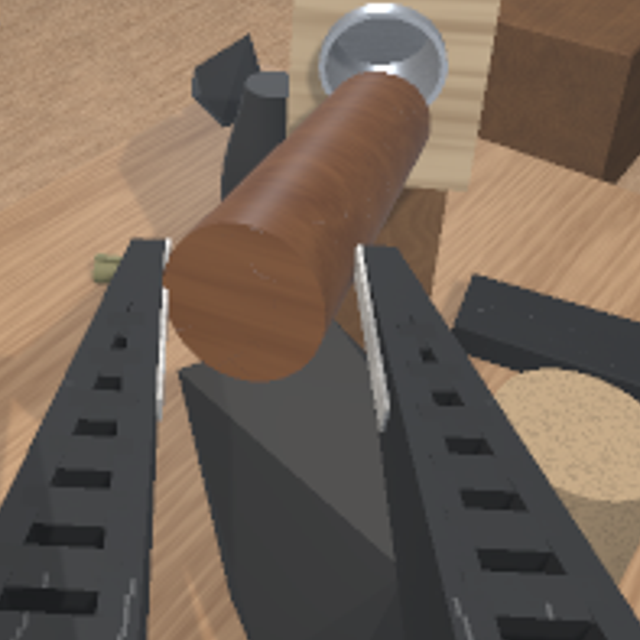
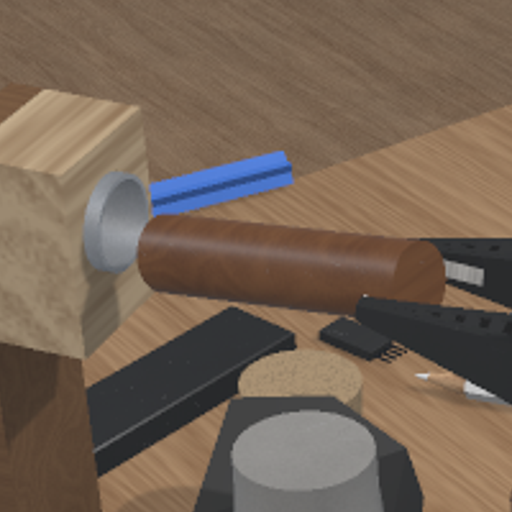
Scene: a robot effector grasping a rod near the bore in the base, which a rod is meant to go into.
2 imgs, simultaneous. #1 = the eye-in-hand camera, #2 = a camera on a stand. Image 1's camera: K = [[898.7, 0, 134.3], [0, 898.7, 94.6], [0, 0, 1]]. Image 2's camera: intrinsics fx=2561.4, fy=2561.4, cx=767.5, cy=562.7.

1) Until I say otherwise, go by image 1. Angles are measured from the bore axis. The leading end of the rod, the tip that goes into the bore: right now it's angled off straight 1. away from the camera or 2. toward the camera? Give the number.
1

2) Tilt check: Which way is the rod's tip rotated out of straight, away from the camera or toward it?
The tip is rotated 14° away from the camera.

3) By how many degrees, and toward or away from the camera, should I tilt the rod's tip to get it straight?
14 degrees, toward the camera.

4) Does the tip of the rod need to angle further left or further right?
Further left

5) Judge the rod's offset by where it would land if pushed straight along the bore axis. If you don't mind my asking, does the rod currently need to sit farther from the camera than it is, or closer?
closer

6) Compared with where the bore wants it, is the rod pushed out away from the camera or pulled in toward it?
Pushed out

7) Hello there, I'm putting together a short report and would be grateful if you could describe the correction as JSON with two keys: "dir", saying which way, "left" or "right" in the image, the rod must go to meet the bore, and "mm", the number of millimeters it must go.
{"dir": "right", "mm": 1.0}
